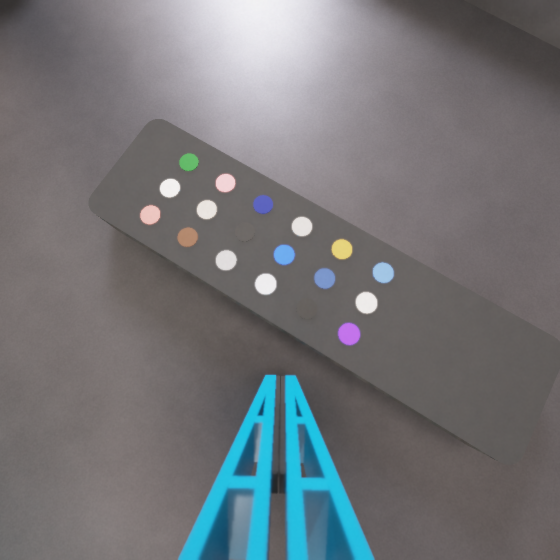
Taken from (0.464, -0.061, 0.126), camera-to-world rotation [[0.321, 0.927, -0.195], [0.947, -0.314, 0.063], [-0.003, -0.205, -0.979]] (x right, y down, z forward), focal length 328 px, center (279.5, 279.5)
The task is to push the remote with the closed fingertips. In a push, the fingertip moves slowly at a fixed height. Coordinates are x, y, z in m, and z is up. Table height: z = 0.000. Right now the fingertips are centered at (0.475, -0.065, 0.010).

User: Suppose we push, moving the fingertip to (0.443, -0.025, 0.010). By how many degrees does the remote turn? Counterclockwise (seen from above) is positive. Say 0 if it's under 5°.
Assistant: 25

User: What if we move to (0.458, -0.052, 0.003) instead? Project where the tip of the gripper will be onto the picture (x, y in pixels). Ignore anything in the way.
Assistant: (298, 325)
